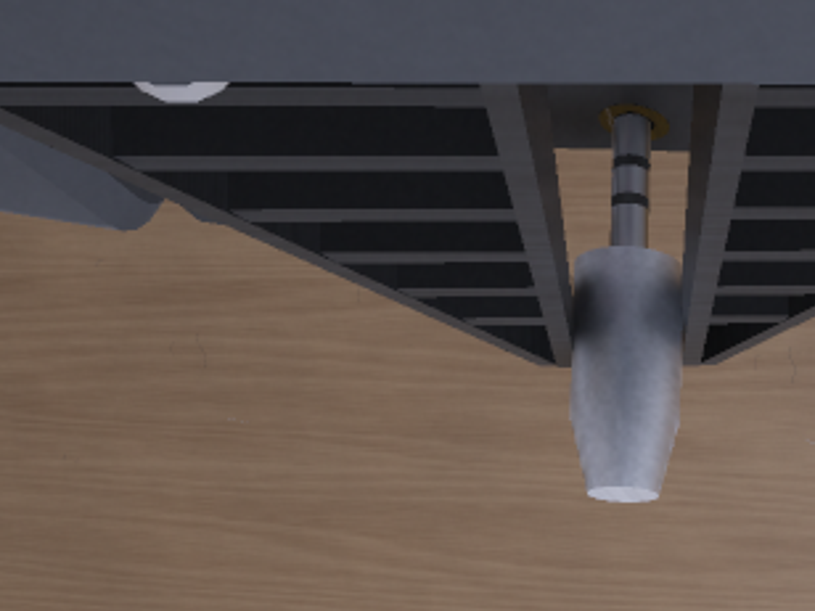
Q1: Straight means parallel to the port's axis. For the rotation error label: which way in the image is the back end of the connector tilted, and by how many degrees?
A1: Right, 4°
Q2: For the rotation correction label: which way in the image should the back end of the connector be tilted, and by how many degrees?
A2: Left, 4°
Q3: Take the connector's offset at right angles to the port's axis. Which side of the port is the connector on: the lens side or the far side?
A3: the lens side
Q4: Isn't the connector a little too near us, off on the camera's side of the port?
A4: Yes
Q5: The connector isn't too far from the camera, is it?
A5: No, it isn't.
